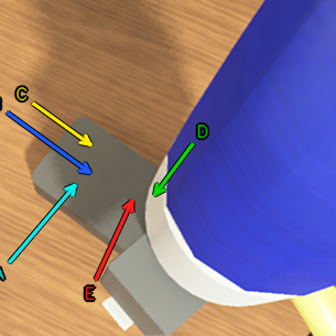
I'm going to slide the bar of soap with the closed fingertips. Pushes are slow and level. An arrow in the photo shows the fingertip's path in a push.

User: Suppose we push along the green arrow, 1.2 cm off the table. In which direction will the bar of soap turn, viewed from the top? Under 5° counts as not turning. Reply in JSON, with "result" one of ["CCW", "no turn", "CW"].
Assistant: {"result": "CW"}
